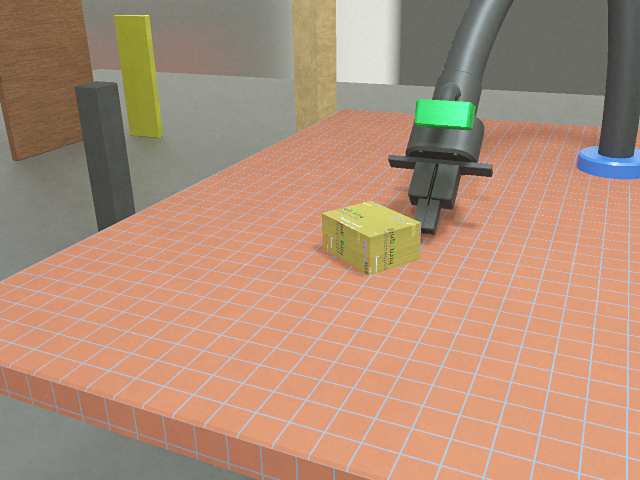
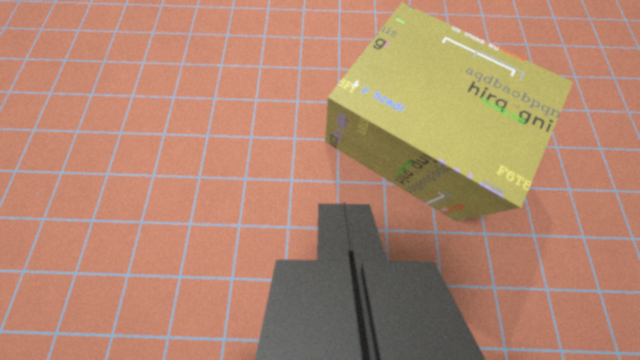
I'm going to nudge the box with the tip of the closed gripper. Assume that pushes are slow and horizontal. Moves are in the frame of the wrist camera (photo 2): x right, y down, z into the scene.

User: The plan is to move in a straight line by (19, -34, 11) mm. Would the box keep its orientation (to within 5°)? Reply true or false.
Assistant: false

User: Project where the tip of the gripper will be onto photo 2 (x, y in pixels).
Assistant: (381, 136)

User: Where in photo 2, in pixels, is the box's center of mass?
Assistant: (429, 116)

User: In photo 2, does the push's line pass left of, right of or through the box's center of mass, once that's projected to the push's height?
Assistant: Left of it
